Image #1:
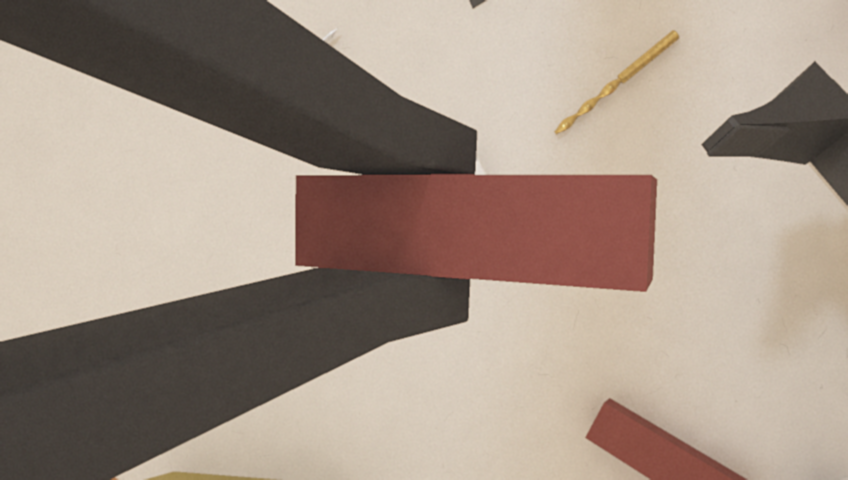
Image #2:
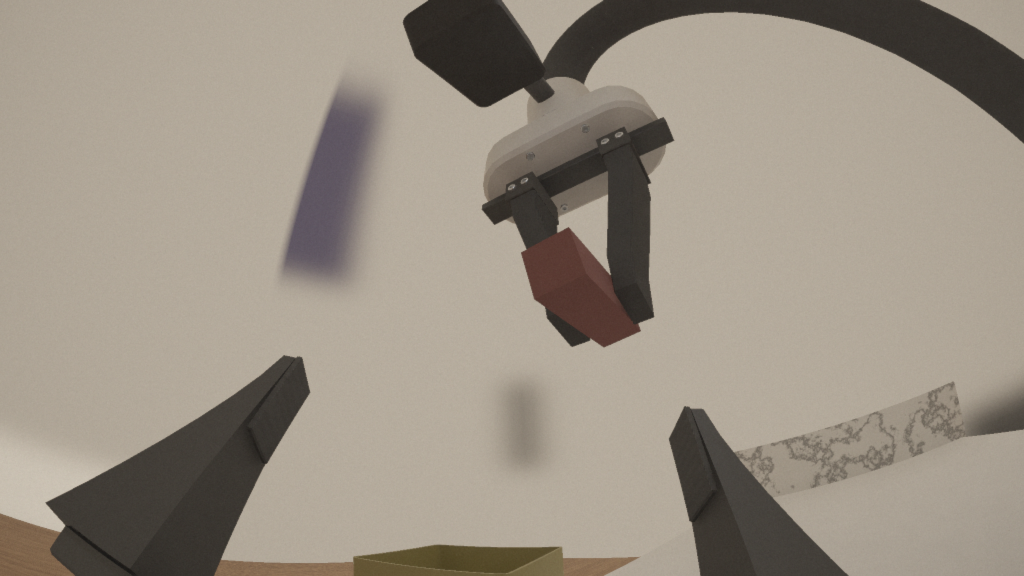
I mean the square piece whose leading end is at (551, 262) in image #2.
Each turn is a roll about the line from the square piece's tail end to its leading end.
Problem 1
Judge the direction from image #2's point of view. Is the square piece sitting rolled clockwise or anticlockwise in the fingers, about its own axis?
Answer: Anticlockwise
